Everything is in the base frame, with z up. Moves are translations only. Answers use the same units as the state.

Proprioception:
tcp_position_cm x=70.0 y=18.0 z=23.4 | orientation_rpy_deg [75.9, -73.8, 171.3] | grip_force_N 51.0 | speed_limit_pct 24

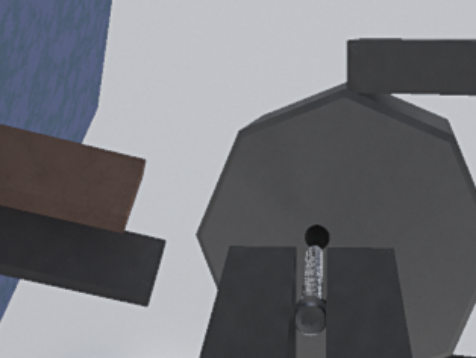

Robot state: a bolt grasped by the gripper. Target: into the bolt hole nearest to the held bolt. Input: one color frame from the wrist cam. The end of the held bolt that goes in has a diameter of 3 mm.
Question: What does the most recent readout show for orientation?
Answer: [75.9, -73.8, 171.3]
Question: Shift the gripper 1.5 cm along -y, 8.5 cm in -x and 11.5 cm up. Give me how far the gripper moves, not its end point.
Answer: x=-8.5 y=-1.5 z=11.5
